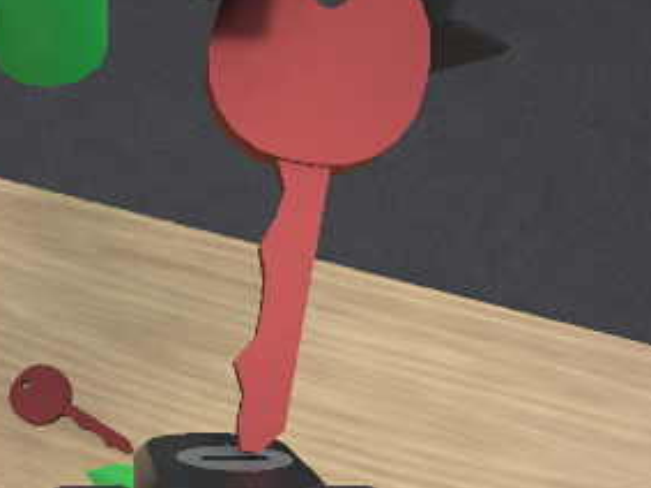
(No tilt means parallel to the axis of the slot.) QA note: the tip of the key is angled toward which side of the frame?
Left

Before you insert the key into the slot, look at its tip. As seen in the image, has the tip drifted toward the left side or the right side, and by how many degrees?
The left side, 7 degrees

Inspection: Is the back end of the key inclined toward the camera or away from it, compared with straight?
The back end is inclined 18° away from the camera.

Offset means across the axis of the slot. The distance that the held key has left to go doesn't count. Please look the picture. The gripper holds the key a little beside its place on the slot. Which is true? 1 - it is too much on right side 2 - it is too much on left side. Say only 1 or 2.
1

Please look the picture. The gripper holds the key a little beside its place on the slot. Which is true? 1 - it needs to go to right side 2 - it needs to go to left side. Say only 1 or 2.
2

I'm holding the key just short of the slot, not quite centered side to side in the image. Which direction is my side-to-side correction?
Leftward.
